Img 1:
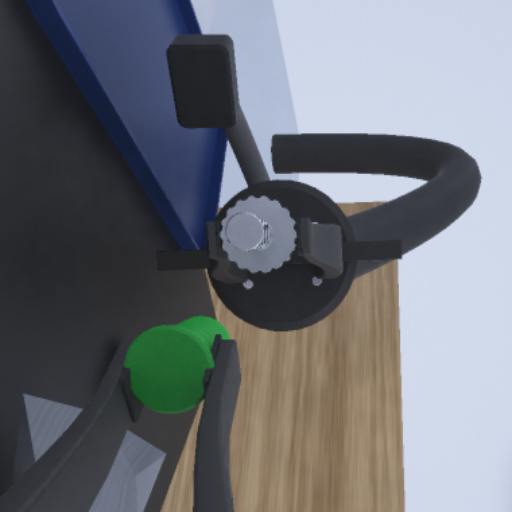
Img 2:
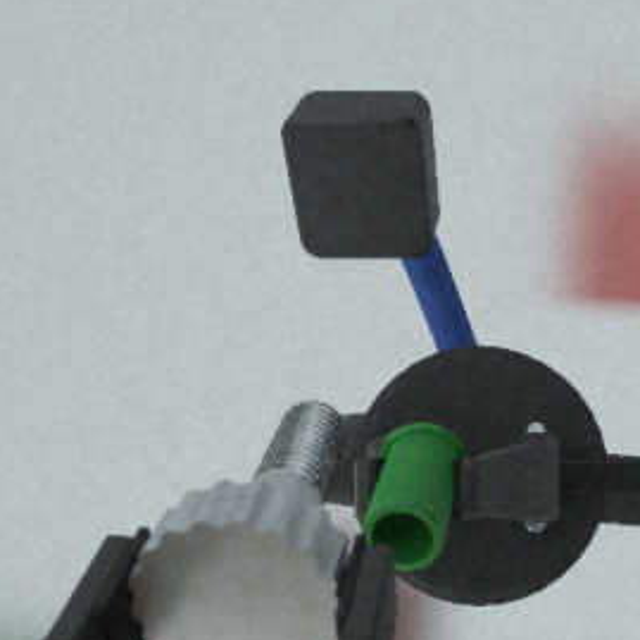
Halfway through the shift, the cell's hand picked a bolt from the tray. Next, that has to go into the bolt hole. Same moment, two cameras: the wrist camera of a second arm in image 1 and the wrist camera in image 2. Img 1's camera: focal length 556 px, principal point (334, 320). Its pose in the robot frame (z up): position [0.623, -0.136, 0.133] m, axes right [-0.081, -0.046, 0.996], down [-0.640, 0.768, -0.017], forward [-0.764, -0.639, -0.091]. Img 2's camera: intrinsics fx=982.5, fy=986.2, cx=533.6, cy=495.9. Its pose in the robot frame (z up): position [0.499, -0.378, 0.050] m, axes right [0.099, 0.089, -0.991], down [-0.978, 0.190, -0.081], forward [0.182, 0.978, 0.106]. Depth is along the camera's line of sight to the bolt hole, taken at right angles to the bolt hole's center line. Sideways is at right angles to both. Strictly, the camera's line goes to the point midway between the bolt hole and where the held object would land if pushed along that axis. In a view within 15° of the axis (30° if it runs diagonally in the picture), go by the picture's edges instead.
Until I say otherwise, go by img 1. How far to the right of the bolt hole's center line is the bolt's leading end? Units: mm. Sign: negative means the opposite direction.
+8.7

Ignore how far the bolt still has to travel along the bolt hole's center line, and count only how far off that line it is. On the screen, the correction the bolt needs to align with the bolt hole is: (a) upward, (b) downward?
(b) downward

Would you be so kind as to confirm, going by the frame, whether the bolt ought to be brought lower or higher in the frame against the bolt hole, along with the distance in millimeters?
Lower, 27.1 mm
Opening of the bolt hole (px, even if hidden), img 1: (202, 345)
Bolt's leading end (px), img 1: (244, 231)
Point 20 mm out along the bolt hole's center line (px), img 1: (219, 332)
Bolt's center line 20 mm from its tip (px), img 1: (253, 233)
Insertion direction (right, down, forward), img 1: [0.00, 0.13, -0.99]
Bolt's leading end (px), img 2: (315, 428)
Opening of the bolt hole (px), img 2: (402, 538)
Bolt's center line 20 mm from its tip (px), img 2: (284, 500)
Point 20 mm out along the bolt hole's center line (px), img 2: (381, 611)
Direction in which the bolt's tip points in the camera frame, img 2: [0.01, -0.53, 0.85]
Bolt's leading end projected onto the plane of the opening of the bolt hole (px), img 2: (332, 394)
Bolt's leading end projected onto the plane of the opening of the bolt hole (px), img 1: (236, 230)
